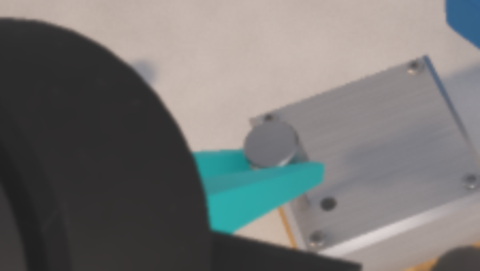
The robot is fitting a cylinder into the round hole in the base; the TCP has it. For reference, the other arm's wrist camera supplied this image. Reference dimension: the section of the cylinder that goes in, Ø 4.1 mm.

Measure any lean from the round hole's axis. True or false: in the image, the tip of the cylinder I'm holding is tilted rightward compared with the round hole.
True

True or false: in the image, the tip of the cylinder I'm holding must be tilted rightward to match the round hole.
False

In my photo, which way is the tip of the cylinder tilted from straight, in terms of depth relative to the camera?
Away from the camera

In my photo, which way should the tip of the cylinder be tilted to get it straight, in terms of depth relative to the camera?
Toward the camera

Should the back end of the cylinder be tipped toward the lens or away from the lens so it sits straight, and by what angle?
Away from the lens, 5°

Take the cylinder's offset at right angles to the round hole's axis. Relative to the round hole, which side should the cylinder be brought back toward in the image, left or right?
Right

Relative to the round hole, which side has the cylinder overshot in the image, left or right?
Left

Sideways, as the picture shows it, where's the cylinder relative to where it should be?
Too far left
